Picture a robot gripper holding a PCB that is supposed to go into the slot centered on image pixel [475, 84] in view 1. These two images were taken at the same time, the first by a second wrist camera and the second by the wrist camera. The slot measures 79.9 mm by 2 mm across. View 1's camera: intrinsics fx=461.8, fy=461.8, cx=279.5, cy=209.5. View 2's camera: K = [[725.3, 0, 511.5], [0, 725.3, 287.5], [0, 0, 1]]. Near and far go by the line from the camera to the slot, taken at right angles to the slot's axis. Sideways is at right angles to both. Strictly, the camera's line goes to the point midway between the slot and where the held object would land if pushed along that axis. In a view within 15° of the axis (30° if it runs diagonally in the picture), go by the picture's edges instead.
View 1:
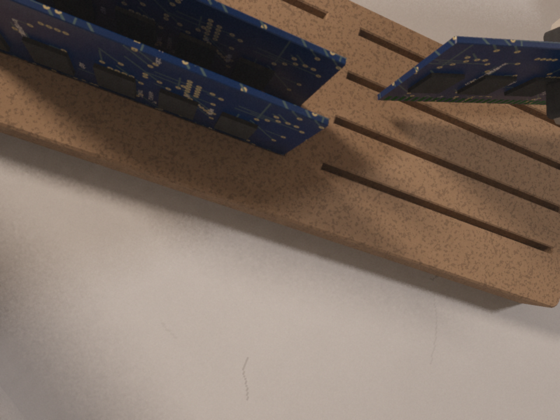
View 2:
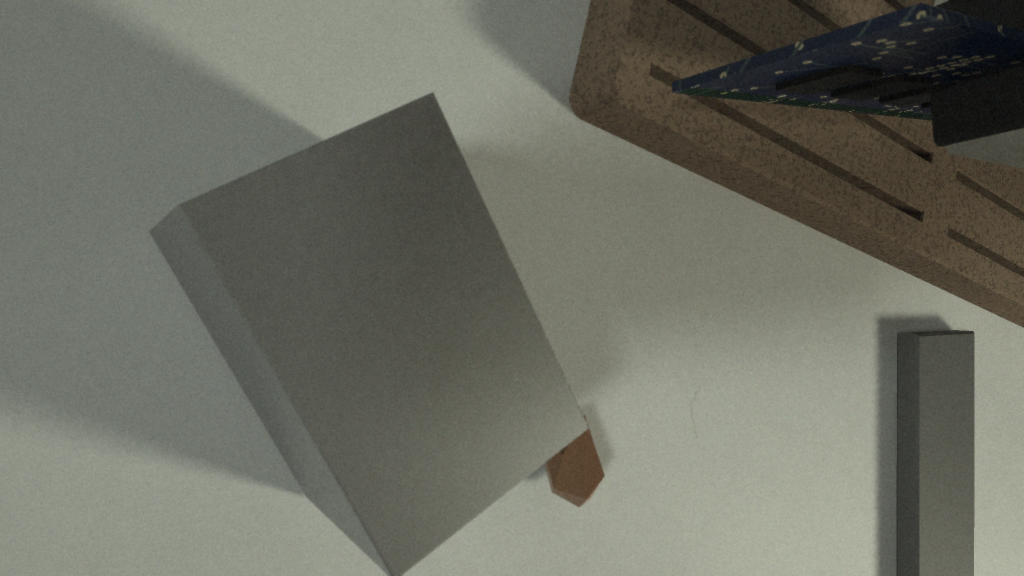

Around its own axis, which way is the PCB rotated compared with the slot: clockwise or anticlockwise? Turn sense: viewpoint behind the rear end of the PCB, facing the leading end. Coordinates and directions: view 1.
anticlockwise

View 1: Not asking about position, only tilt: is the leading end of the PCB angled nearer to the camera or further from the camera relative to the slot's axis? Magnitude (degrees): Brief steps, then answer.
If it were straight, the PCB would be seen about 45° from end-on
It's seen about 41° from end-on
Its rear end leans 45 - 41 = 4° nearer to the camera, so its leading end points further from the camera
Final answer: 4° further

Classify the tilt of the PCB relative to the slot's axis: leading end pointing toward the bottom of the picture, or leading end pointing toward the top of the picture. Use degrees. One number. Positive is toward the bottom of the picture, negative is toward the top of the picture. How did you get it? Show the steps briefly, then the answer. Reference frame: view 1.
Leading end at (504, 101)
10 mm back along its center line: (529, 90)
If it were straight, that would be at (531, 90)
The difference has a component of 1.1 px toward the top of the picture
At about 3.7 px/mm, that's 1.1 / 3.7 = 0.3 mm
Its rear end leans asin(0.3 / 10) = 2° that way, so its leading end points toward the bottom of the picture
Final answer: 2

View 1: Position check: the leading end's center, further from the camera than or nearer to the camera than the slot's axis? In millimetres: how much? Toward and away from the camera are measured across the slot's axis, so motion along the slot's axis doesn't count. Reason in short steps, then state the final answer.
View 1: leading end at (504, 101), slot at (475, 84)
View 2: leading end at (825, 105), slot at (806, 152)
Let g be the gap along the axis, d the offset away from view 1's camera, and s the offset downward in view 1
s ≈ 8.1 mm
In view 1 it looks 5.1 mm out along the axis: 0.68 g + 0.73 d - 0.03 s = 5.1
In view 2 it looks 4.3 mm out along the axis: 0.8 g - 0.58 d - 0.15 s = 4.3
Solving: g = 7.3 mm, d = 0.5 mm
Final answer: 0.5 mm further
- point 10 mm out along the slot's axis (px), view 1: (499, 73)
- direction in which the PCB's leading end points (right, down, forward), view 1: [-0.21, 0.07, 0.97]
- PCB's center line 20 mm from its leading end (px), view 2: (942, 78)
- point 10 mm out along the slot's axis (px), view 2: (853, 143)
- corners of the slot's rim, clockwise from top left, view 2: (659, 65), (919, 209), (918, 218), (657, 77)
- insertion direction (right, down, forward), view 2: [-0.51, 0.00, 0.86]
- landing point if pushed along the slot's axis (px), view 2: (791, 113)
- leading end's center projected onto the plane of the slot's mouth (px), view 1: (486, 108)
